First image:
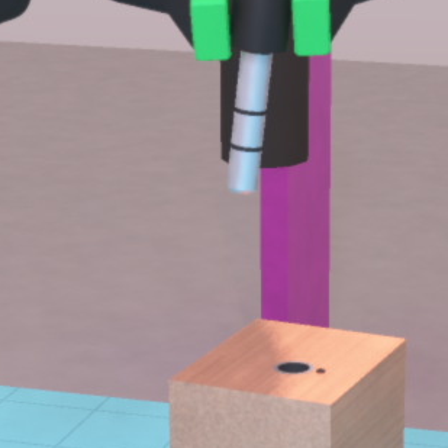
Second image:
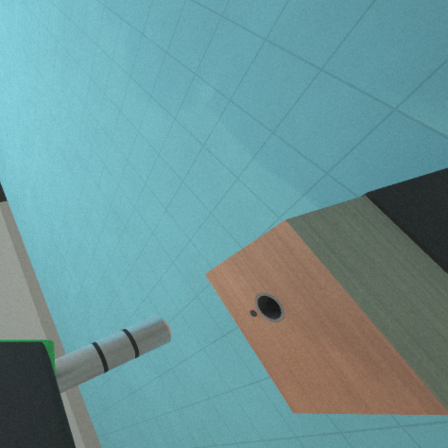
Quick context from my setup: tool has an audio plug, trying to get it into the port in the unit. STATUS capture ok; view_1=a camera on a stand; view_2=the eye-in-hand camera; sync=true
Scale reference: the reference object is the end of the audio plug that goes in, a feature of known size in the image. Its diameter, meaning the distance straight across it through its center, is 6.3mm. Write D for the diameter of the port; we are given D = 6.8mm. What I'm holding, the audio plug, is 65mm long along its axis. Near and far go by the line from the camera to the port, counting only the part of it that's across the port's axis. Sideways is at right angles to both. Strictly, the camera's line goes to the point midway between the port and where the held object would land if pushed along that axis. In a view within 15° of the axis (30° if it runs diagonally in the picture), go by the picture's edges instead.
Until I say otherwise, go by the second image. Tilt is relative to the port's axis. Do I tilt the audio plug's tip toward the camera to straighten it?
No.

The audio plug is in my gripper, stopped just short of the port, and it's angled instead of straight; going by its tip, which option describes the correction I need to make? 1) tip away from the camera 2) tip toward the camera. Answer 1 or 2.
1

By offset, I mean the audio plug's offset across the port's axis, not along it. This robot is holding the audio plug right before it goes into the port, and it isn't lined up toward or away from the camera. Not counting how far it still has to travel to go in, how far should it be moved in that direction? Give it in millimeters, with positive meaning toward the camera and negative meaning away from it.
-9.8 mm

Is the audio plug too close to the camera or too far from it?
Too close

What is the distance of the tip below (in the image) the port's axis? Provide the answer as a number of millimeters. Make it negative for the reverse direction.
-4.5
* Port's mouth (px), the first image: (293, 367)
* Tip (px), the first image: (241, 191)
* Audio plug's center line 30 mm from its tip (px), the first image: (257, 46)
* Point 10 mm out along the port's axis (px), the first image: (293, 322)
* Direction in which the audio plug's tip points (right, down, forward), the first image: [-0.12, 0.96, 0.27]
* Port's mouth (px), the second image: (269, 307)
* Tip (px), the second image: (165, 327)
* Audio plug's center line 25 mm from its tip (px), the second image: (65, 372)
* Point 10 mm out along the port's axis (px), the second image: (242, 318)
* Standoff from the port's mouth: 38.5 mm
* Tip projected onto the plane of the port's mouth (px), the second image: (285, 280)
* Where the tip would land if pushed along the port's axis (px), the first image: (242, 368)
